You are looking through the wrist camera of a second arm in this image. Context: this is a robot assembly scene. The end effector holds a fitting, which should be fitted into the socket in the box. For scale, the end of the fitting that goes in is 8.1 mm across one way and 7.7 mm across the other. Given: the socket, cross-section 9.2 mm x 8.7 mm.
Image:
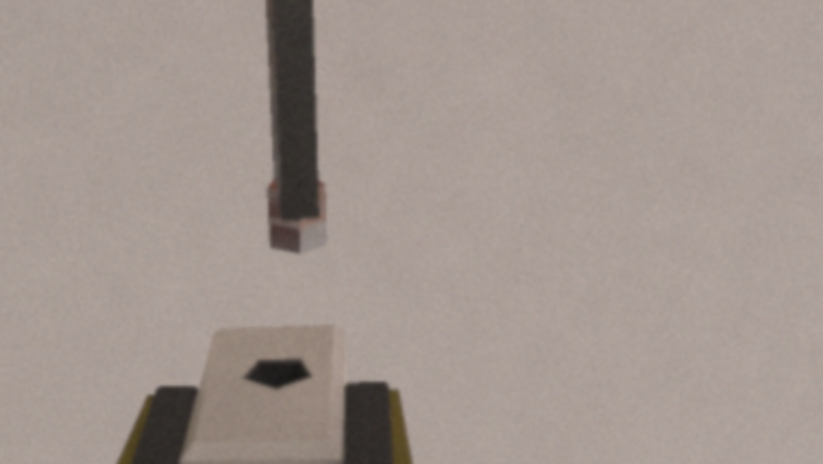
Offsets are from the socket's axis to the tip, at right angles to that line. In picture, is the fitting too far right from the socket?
Yes

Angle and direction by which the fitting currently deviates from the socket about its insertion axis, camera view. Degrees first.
9° counterclockwise

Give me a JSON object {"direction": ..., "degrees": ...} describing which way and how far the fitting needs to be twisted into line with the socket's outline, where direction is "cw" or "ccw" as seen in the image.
{"direction": "cw", "degrees": 9}

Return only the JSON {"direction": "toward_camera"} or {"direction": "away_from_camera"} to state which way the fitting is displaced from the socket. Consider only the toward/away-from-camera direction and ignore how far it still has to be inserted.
{"direction": "away_from_camera"}

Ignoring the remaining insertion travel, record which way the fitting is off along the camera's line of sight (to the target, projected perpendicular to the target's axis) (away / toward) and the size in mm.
Away, 4 mm
